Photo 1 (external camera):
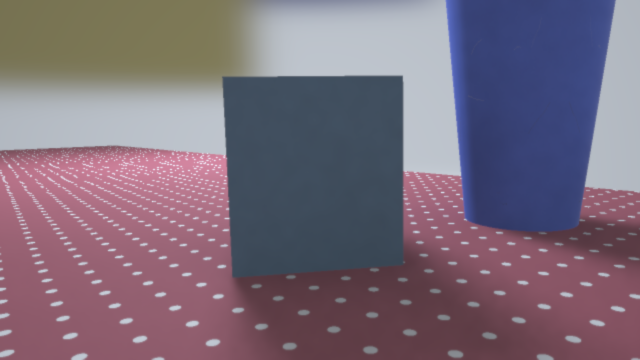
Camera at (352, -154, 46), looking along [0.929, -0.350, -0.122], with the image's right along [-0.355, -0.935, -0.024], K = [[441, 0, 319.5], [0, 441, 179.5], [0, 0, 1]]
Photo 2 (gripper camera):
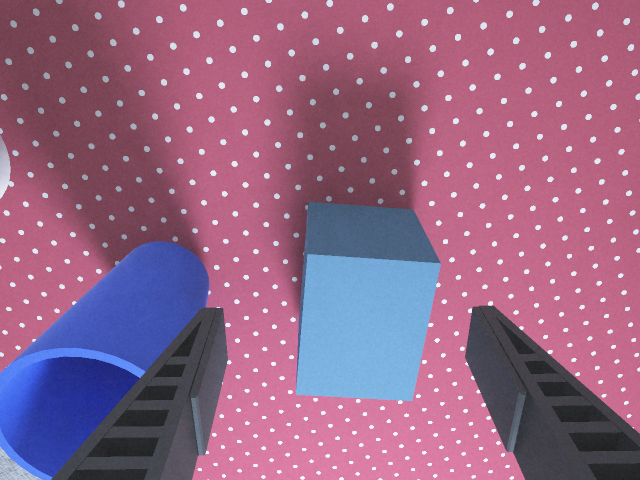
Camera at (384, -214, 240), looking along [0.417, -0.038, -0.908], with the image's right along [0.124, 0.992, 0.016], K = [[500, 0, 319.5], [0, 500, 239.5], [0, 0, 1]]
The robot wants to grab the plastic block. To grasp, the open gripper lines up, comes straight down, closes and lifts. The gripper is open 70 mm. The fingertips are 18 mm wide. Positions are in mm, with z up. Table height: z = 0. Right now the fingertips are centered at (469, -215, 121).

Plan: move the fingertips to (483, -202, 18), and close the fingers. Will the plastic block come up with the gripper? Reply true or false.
true

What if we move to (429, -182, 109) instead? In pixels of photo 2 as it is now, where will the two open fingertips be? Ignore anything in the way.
(322, 173) and (577, 172)

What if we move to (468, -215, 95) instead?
(237, 286) and (446, 284)

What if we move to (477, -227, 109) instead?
(198, 337) and (418, 336)

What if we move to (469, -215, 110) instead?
(231, 313) and (458, 312)

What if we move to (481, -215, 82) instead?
(248, 298) and (438, 297)

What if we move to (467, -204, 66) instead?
(275, 243) and (457, 242)

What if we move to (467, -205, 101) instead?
(265, 289) and (482, 288)
